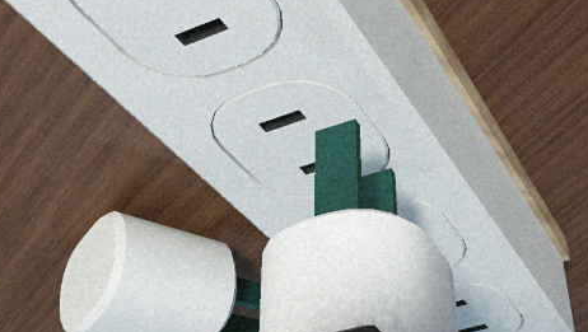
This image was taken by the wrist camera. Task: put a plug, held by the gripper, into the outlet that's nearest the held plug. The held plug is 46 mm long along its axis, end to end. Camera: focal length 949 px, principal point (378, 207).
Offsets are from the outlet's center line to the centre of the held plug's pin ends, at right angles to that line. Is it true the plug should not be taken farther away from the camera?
No

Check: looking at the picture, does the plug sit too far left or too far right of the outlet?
Too far right

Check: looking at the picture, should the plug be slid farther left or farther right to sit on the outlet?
Farther left

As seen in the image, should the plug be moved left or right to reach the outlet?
Left
